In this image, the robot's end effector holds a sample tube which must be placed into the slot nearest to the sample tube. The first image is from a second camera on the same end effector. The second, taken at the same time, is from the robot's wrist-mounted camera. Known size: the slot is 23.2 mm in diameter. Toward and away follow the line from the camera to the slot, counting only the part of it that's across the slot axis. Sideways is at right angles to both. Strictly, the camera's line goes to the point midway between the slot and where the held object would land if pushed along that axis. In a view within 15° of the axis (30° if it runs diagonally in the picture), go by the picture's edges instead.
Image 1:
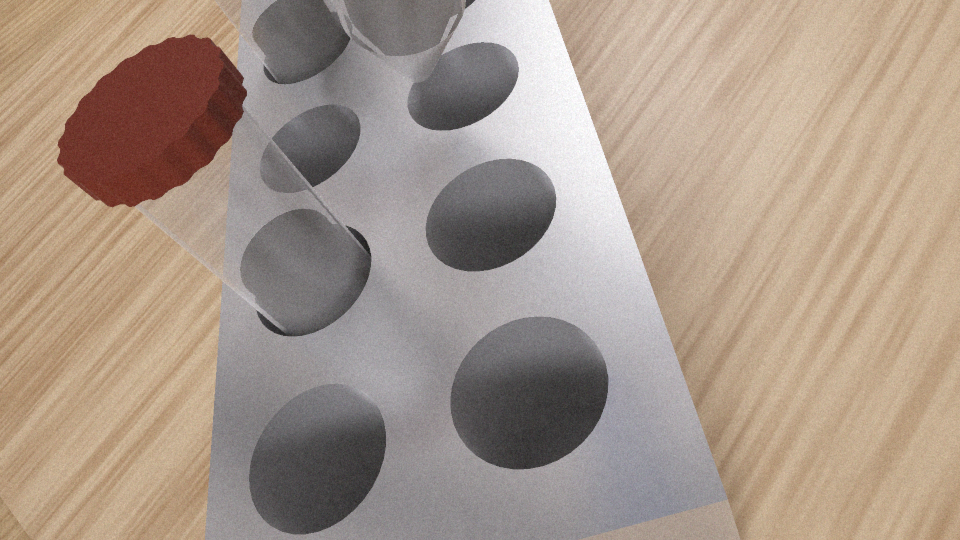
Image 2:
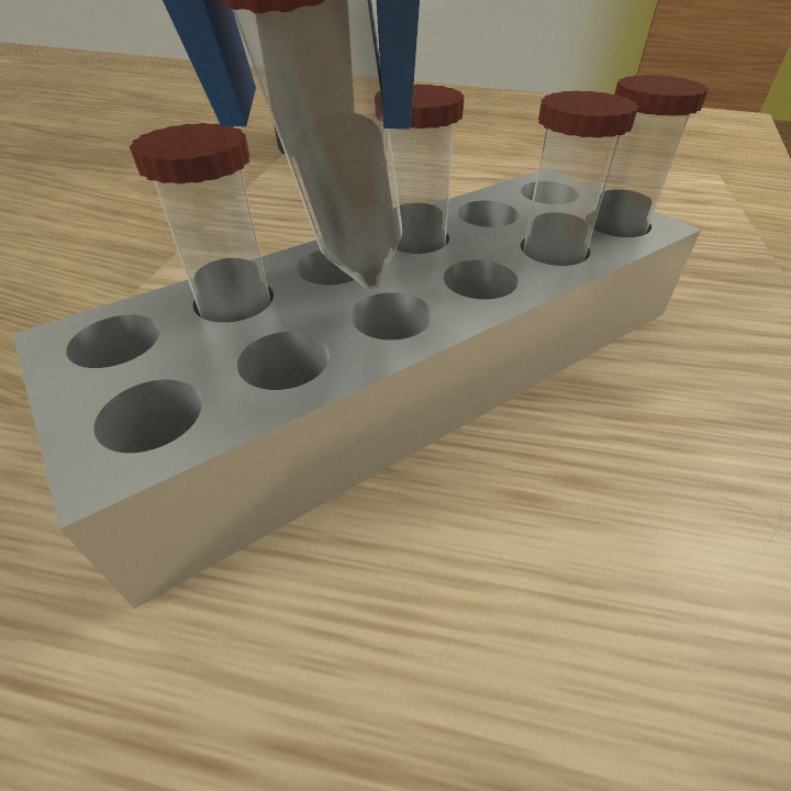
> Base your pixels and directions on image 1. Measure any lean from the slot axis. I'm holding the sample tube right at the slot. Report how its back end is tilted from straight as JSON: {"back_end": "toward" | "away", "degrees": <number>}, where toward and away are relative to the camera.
{"back_end": "toward", "degrees": 19.6}
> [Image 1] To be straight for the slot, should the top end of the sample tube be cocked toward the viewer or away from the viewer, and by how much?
Away from the viewer, 19.6°
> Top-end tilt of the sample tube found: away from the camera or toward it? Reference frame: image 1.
The top end is tilted 19.6° toward the camera.
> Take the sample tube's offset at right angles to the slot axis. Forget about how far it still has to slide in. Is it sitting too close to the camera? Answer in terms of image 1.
Yes
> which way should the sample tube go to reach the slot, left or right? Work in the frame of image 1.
right
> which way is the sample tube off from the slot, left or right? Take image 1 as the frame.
left
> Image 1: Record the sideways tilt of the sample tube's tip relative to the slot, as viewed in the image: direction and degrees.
Left, 10.3°
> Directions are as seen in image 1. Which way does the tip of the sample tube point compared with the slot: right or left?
Left
